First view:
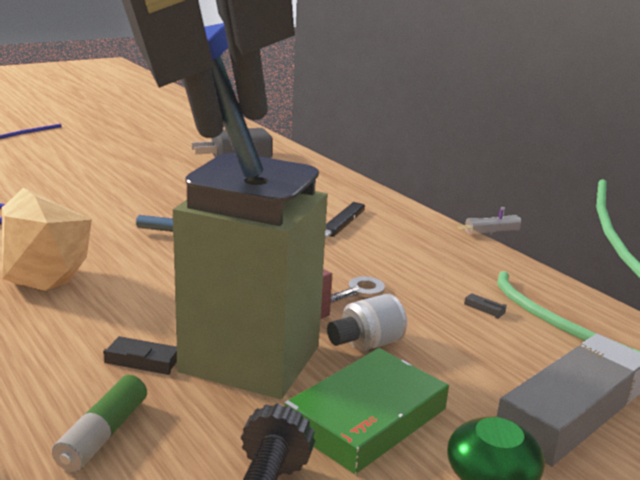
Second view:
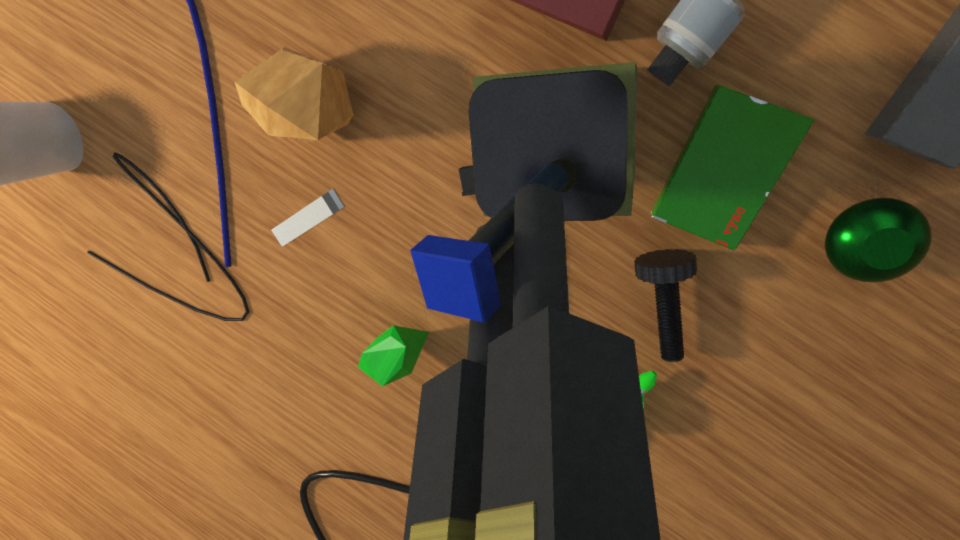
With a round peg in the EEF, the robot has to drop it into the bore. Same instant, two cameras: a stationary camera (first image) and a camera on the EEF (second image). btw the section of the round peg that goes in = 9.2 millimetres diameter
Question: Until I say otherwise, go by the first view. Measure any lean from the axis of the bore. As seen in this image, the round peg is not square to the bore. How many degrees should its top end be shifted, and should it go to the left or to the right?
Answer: 20 degrees, to the right
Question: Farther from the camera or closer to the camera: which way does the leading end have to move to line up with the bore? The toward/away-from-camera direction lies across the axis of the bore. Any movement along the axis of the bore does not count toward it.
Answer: closer
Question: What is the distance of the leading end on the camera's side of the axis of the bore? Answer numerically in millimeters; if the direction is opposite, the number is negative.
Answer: -1.1
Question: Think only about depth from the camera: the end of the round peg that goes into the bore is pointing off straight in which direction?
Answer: Away from the camera
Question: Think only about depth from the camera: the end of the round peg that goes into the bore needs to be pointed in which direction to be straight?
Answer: Toward the camera
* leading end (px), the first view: (254,174)
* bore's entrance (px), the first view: (256,180)
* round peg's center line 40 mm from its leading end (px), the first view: (221,90)
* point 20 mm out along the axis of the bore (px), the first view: (257,136)
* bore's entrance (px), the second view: (561,175)
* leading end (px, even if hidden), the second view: (556,175)
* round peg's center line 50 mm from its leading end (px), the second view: (478,255)
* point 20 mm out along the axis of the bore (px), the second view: (551,187)
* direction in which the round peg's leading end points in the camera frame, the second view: [0.51, -0.54, 0.67]
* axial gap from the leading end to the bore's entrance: 2.7 mm
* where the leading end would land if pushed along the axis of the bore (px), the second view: (557,173)
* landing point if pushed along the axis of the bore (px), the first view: (254,179)
